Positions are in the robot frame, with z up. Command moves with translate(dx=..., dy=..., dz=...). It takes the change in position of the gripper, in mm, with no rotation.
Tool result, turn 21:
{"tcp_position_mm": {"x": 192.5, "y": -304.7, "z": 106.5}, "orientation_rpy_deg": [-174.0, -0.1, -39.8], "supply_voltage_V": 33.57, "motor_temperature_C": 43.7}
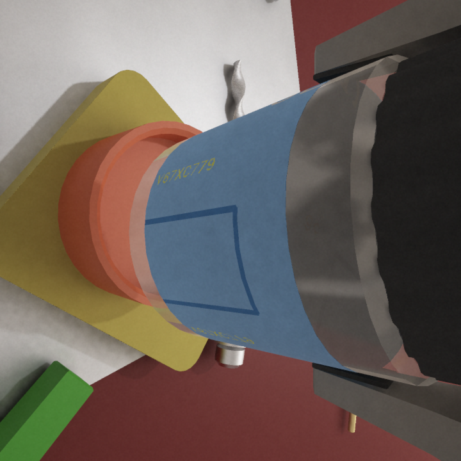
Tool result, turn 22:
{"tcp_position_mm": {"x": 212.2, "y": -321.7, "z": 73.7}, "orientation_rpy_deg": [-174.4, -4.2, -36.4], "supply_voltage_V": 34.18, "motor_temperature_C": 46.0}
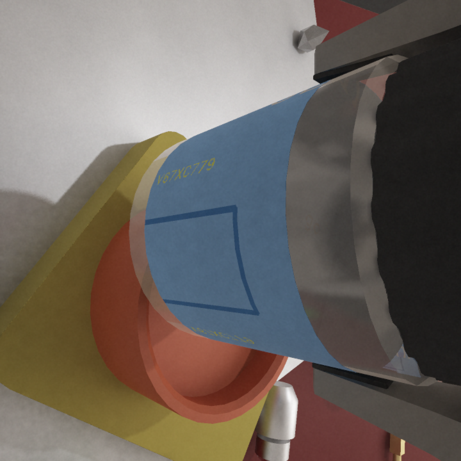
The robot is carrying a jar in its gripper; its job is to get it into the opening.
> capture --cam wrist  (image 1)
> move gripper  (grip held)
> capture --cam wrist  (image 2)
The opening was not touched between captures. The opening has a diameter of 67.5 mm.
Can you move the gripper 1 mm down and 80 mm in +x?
translate(dx=80.0, dy=0.0, dz=-1.0)
